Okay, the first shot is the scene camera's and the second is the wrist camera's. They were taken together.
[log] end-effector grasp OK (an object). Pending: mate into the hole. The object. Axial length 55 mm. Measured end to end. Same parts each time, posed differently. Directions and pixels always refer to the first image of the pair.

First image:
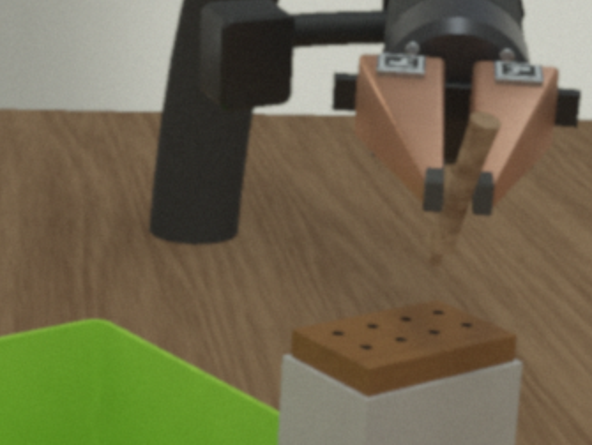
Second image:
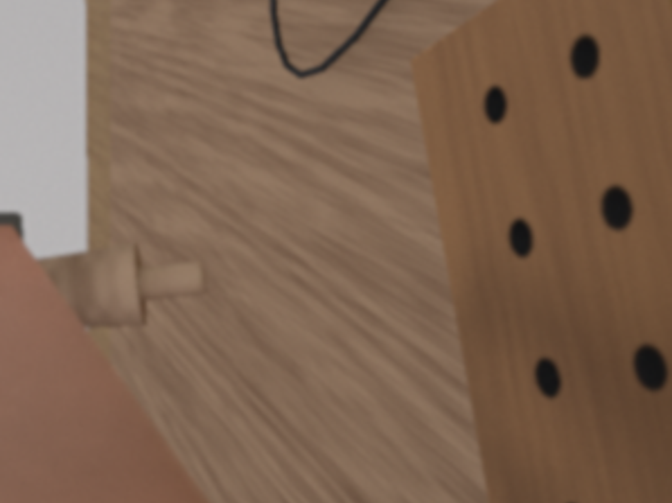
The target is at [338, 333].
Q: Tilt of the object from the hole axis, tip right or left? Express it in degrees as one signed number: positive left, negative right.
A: 13
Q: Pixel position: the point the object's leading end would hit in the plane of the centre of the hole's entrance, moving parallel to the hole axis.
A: [426, 352]
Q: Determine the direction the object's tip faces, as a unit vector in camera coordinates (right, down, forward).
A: [-0.28, 0.80, 0.53]

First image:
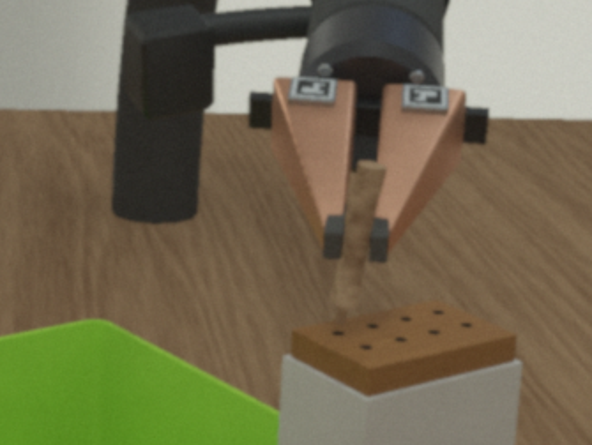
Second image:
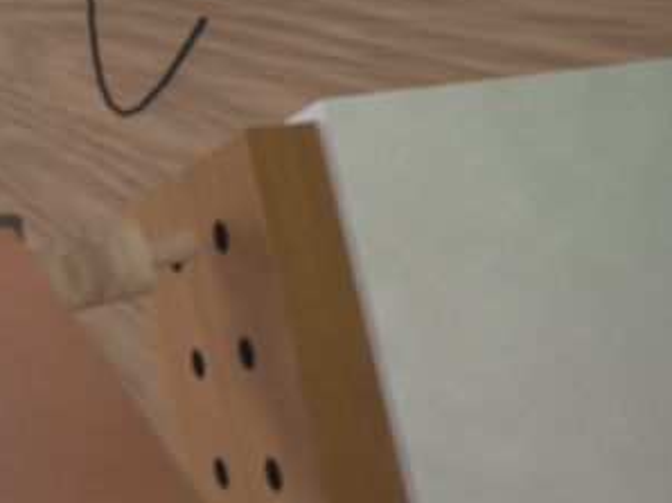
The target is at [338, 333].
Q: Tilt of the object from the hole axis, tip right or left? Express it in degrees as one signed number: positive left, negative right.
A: 8
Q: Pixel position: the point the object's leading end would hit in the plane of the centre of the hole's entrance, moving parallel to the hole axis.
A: [338, 333]
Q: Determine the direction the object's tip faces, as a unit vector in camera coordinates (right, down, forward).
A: [-0.21, 0.94, 0.27]

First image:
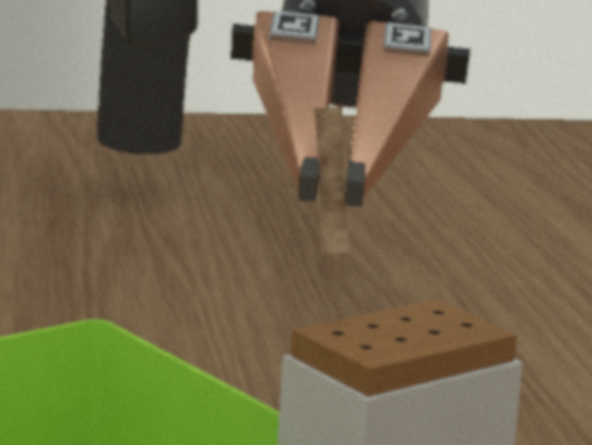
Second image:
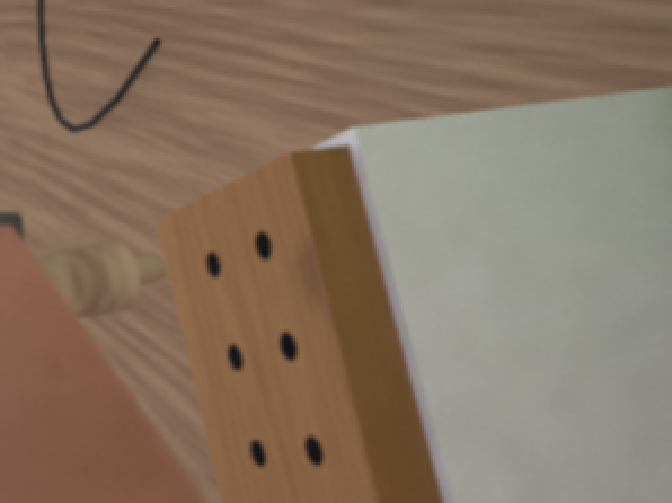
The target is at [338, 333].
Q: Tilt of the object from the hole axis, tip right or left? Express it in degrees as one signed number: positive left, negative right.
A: -6
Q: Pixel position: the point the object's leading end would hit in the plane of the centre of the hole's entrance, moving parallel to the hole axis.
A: [333, 329]
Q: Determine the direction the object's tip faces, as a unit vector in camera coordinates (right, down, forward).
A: [0.05, 1.00, 0.04]

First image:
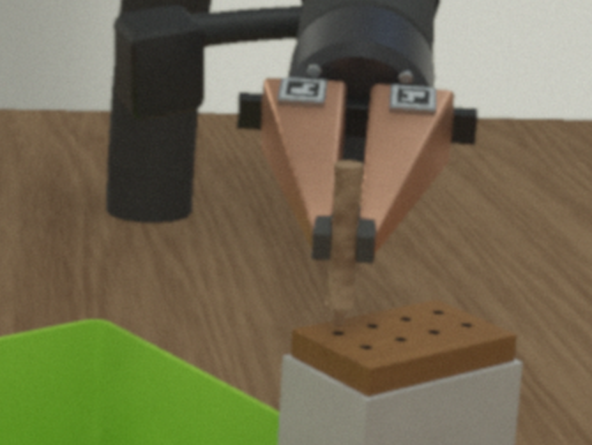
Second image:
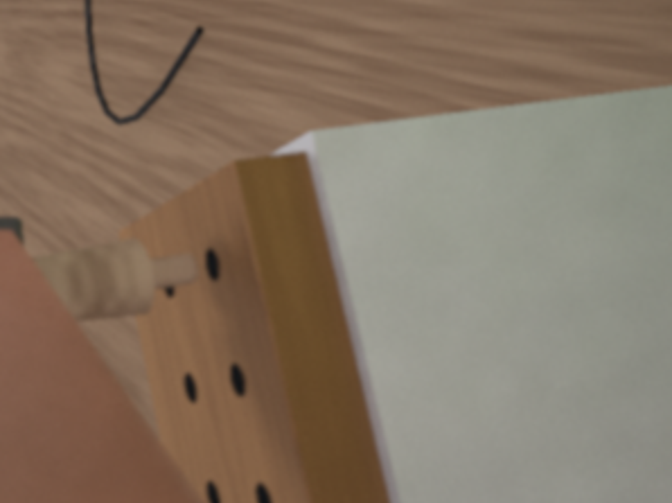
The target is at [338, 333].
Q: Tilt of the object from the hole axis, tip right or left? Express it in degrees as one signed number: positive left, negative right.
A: 0
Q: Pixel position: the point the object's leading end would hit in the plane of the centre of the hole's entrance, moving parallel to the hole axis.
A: [338, 333]
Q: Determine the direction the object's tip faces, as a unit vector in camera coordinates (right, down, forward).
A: [-0.07, 0.96, 0.27]

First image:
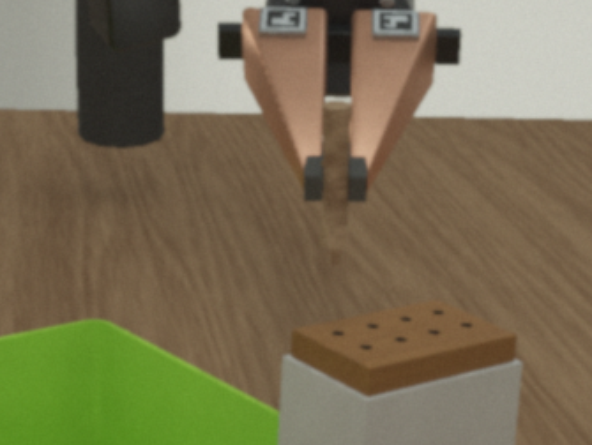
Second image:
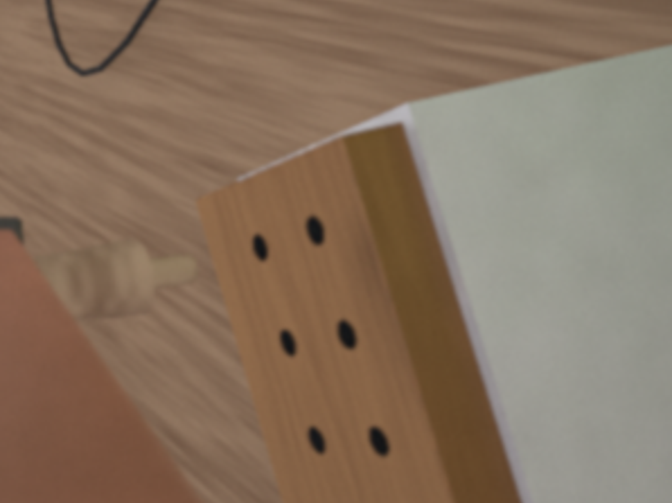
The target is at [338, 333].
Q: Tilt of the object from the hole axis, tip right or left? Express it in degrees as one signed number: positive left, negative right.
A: -2
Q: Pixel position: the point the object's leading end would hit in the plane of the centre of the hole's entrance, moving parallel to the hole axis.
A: [330, 327]
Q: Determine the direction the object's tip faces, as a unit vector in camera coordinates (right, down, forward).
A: [-0.03, 0.93, 0.37]

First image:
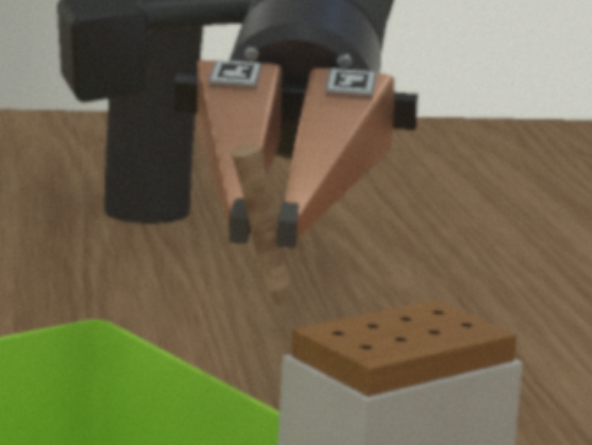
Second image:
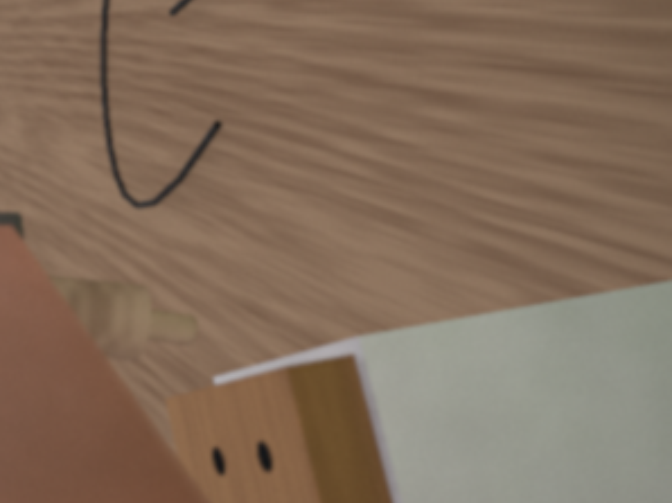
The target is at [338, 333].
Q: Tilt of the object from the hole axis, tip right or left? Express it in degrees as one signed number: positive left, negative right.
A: -14
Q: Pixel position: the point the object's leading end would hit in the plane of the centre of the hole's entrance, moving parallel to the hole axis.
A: [278, 332]
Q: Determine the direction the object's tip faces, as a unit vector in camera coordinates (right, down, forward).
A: [0.16, 0.89, 0.42]
